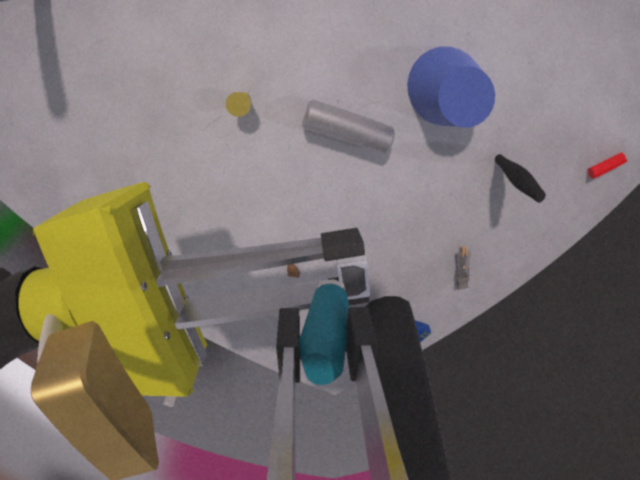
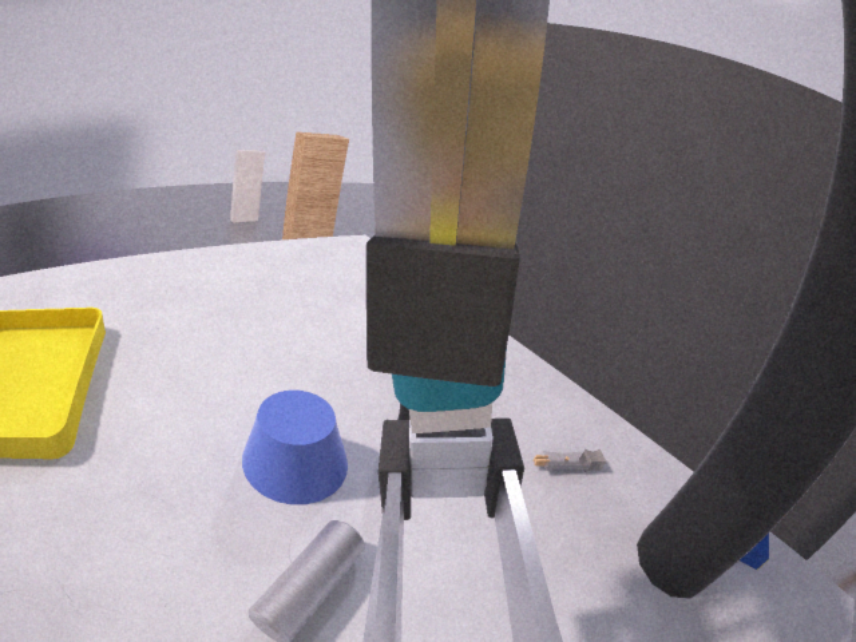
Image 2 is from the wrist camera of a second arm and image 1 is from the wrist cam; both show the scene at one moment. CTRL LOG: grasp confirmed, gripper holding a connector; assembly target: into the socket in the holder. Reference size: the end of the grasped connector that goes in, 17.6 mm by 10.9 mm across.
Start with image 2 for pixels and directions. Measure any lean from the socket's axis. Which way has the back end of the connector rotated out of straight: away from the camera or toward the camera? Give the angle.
Toward the camera, 8°

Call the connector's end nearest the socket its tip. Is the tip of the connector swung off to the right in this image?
Yes.

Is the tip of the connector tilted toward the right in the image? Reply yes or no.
yes

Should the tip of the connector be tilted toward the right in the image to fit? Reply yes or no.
no

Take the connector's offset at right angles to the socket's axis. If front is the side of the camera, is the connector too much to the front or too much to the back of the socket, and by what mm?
Too much to the front, 10.5 mm.

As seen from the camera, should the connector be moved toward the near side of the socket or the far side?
far

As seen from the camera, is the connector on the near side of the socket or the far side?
near
